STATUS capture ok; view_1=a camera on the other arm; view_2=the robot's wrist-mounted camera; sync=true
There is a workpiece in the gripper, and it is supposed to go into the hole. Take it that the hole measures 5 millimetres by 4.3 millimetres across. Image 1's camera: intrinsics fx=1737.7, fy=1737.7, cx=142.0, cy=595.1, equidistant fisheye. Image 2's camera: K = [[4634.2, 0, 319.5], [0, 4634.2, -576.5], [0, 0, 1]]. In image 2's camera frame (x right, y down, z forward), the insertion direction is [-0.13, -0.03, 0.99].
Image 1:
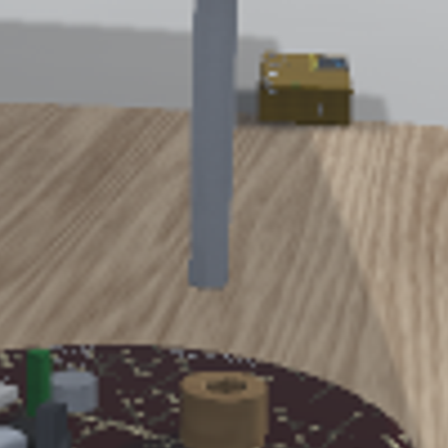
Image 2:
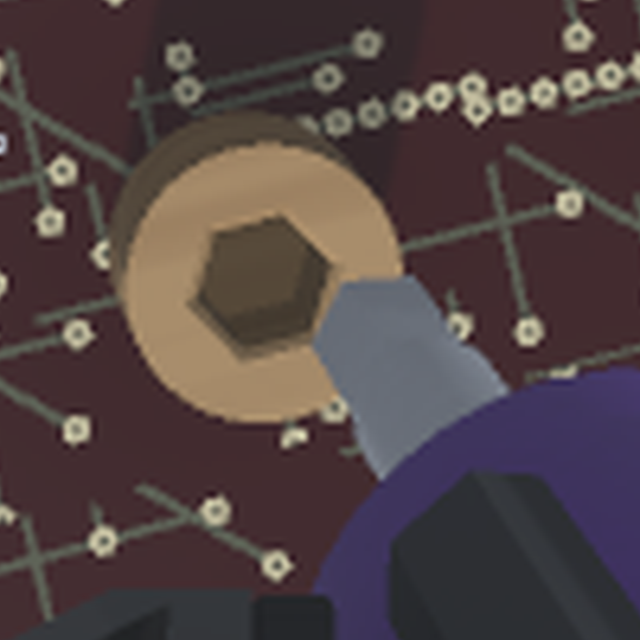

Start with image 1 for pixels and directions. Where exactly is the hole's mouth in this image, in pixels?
(224, 385)
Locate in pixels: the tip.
(208, 284)
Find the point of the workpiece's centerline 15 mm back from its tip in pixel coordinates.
(211, 155)
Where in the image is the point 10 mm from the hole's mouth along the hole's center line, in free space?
(227, 301)
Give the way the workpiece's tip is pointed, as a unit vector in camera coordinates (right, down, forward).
[-0.01, 0.89, 0.45]
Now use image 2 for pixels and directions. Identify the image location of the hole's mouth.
(264, 284)
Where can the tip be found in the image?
(380, 338)
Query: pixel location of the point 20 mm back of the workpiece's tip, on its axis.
(483, 495)
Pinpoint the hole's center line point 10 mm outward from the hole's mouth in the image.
(301, 348)
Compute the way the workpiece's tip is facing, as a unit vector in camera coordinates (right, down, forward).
[-0.13, -0.03, 0.99]
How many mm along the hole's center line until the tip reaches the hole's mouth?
12 mm
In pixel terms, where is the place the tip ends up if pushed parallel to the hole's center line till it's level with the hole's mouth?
(331, 264)
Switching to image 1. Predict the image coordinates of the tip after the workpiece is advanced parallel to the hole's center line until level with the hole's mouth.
(205, 381)
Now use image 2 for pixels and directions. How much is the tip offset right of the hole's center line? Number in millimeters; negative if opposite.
2
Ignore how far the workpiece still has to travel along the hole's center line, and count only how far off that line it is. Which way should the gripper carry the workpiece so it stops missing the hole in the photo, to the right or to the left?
It should carry it to the left.
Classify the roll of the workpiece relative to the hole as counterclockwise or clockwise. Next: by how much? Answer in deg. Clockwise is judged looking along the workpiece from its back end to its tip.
11 deg clockwise
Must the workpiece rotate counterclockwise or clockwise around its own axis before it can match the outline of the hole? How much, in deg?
11 deg counterclockwise
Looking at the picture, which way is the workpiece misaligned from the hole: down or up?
Up
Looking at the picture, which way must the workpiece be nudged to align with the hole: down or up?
Down
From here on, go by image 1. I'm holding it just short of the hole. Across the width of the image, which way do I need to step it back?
To the right.
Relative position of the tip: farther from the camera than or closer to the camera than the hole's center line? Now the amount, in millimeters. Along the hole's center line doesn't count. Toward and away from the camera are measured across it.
1 mm farther
